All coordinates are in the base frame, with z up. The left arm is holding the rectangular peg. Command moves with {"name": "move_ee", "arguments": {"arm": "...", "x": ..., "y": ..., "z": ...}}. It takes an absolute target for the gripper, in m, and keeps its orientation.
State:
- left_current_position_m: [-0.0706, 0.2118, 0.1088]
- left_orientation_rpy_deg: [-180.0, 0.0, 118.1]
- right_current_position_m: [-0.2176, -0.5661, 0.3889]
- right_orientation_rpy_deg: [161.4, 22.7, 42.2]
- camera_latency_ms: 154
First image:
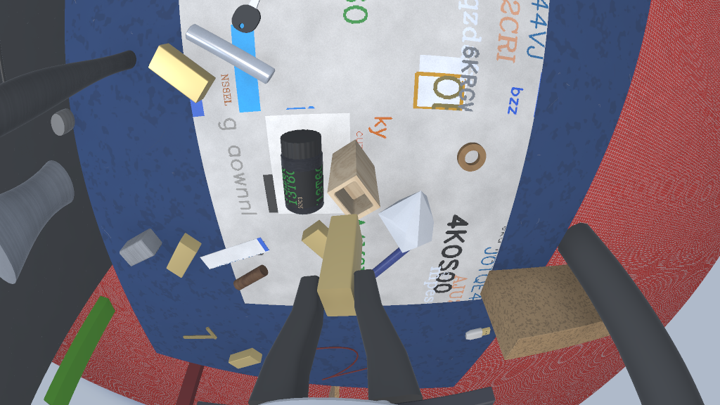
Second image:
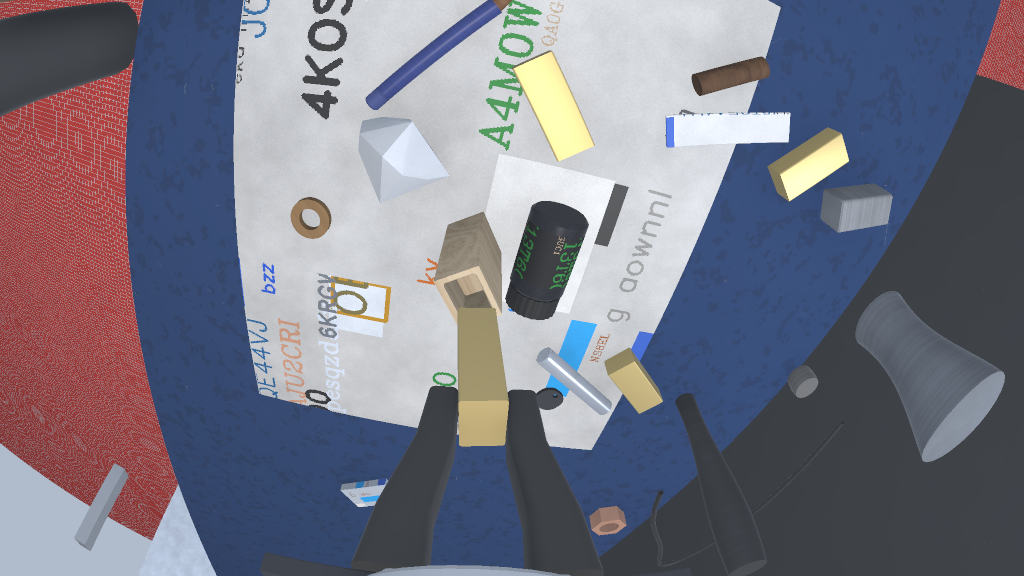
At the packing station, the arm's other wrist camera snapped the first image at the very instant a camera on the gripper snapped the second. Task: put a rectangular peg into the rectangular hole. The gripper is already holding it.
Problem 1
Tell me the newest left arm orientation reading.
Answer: [-180.0, 0.0, 118.1]
